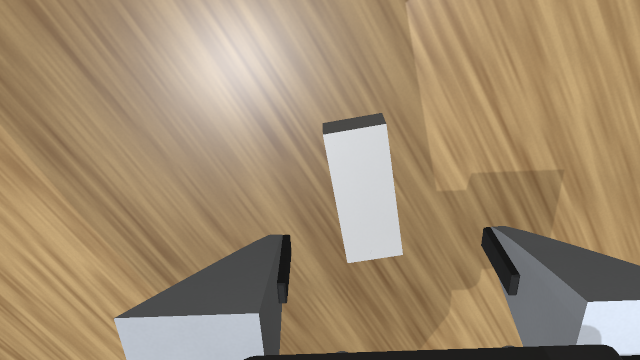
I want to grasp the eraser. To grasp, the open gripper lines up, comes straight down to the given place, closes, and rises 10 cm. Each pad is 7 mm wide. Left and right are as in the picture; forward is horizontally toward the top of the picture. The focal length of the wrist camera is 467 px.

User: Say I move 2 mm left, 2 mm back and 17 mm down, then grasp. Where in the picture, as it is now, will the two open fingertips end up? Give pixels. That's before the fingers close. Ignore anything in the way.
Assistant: (288, 221) and (461, 214)

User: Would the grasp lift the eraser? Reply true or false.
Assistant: false

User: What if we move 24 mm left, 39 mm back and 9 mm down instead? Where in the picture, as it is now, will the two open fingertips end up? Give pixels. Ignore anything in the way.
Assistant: (233, 315) and (397, 310)

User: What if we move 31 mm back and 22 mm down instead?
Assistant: (296, 275) and (452, 269)
